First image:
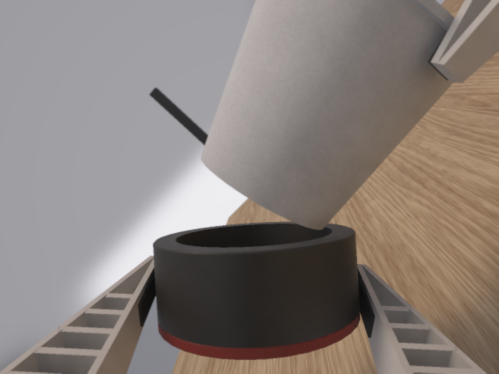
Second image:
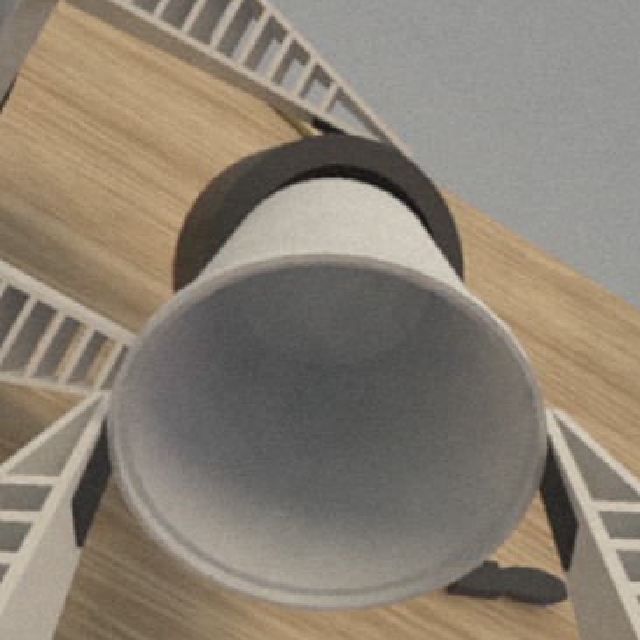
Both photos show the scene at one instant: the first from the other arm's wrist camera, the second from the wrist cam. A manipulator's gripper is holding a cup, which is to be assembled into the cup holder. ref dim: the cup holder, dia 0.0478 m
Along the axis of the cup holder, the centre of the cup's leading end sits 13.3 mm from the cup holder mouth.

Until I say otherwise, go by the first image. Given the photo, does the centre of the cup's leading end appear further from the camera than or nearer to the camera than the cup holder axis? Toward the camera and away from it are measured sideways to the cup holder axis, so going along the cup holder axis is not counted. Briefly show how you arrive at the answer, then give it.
The first image: leading end at (262, 190), cup holder at (253, 233)
The second image: leading end at (331, 278), cup holder at (342, 278)
Let g be the gap along the axis, d the offset away from the first image's camera, and s the offset to the right in the first image
s ≈ 3.4 mm
In the first image it looks 12.1 mm out along the axis: 0.99 g + 0.14 d = 12.1
In the second image it looks -2.1 mm out along the axis: 0.43 g + 0.84 d - 0.35 s = -2.1
Solving: g = 13.3 mm, d = -7.9 mm
Answer: Nearer
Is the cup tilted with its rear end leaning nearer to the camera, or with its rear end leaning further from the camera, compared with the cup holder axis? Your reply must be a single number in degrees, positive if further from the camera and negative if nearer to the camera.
-11
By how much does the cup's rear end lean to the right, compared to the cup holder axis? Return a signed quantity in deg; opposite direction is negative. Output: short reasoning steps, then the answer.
Leading end at (262, 190)
50 mm back along its center line: (357, 29)
If it were straight, that would be at (252, 15)
The difference has a component of 99.5 px to the right
At about 3.65 px/mm, that's 99.5 / 3.65 = 27.3 mm
Its rear end leans asin(27.3 / 50) = 33° that way, so its leading end points to the left
Answer: 33
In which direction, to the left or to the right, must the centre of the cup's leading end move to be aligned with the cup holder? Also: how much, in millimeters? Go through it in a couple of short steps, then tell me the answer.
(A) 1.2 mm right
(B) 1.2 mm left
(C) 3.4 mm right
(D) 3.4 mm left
Leading end at (262, 190), cup holder at (253, 233)
Gap along the axis ≈ 13.3 mm
Pushed straight in, it lands at (265, 236)
Its miss has a component of 11.5 px to the right
Scale that way ≈ 3.35 px/mm
Offset = 11.5 / 3.35 = 3.4 mm
Answer: D
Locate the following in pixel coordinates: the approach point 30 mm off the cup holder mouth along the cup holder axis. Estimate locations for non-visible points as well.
(248, 136)
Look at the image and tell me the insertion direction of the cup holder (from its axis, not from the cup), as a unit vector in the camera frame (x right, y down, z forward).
[0.06, 1.00, 0.01]
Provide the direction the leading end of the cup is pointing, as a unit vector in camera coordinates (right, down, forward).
[-0.49, 0.85, 0.18]
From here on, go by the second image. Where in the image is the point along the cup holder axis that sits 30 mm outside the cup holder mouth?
(414, 284)
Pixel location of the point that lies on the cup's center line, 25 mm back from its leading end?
(328, 345)
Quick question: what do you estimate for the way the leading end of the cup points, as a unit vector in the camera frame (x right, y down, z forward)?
[0.04, -0.43, 0.90]
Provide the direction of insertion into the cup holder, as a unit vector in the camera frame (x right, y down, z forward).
[-0.39, -0.02, 0.92]
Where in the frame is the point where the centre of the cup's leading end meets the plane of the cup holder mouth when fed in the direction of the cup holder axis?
(304, 275)
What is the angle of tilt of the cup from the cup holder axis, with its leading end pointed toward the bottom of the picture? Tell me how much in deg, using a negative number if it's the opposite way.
-26
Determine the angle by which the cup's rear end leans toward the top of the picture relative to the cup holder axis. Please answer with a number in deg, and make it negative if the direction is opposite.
-26
